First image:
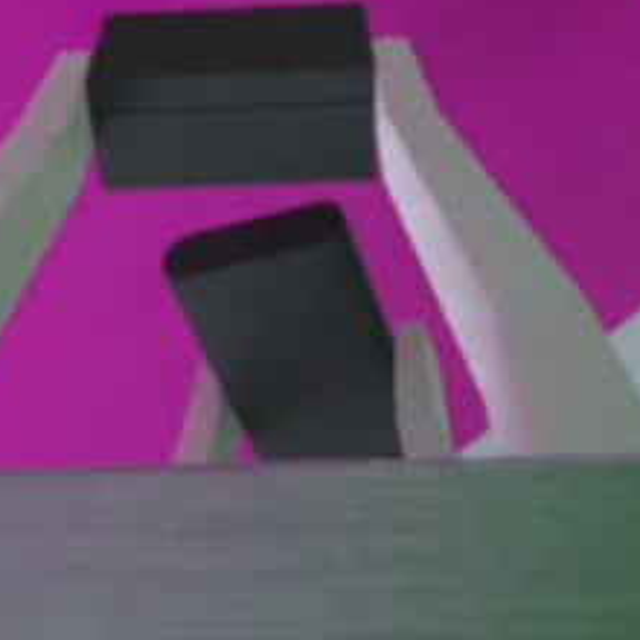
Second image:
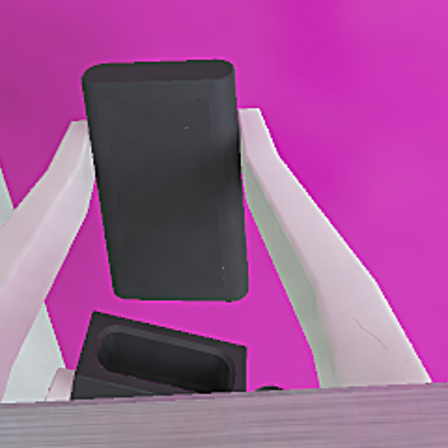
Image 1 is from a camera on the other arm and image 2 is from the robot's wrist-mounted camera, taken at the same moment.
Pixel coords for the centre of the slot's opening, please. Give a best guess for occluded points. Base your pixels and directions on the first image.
[240, 147]
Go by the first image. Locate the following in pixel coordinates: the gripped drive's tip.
[250, 238]
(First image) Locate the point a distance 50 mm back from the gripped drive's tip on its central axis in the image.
[324, 401]
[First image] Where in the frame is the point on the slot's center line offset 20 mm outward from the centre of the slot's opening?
[247, 231]
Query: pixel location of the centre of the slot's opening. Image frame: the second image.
[164, 359]
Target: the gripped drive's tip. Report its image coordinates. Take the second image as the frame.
[180, 285]
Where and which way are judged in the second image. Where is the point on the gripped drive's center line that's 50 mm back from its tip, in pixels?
[163, 131]
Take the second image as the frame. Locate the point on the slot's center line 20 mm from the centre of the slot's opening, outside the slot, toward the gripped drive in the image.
[176, 309]
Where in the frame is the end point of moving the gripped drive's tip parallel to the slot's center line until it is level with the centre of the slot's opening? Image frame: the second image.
[166, 347]
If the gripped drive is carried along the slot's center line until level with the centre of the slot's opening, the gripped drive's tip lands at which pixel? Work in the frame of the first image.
[242, 135]
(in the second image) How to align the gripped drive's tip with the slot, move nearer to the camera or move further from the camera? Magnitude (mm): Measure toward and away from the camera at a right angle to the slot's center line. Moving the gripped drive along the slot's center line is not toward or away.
nearer, 4 mm
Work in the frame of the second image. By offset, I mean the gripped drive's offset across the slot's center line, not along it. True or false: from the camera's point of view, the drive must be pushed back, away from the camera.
False
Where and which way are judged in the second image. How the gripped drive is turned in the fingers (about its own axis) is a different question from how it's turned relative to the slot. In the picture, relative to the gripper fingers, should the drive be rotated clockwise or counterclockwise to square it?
It should be rotated counterclockwise.
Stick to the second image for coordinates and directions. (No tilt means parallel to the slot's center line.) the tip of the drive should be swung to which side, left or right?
left
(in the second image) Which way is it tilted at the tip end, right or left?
right
